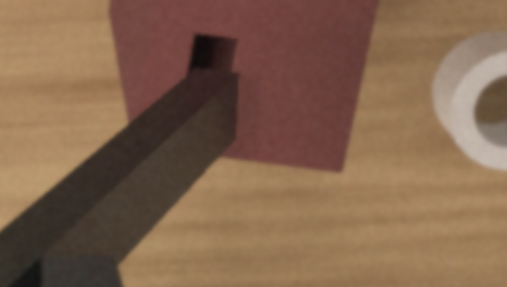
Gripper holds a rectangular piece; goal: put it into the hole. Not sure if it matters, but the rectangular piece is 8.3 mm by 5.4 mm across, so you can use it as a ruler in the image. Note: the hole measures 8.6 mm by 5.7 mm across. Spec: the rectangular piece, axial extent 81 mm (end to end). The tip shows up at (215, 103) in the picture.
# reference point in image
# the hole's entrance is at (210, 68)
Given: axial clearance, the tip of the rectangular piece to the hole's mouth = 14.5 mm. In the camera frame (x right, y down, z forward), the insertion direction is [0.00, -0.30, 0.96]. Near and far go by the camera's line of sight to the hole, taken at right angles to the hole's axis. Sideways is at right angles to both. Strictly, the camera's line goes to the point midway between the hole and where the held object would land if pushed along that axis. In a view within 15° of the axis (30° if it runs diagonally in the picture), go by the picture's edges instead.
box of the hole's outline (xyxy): [183, 33, 238, 102]
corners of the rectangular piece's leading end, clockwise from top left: (195, 68), (239, 72), (236, 139), (193, 134)
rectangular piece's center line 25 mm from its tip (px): (154, 161)
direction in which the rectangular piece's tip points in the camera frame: [0.37, -0.22, 0.90]
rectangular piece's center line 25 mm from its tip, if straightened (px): (242, 178)
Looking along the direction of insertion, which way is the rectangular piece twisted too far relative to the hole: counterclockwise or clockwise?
counterclockwise
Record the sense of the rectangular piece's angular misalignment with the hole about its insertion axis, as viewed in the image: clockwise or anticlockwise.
anticlockwise
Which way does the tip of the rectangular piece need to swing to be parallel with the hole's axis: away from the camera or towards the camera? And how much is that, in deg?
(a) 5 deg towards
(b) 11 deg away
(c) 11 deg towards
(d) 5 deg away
c
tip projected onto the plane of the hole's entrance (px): (203, 68)
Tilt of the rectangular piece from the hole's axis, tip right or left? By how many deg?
19 deg right
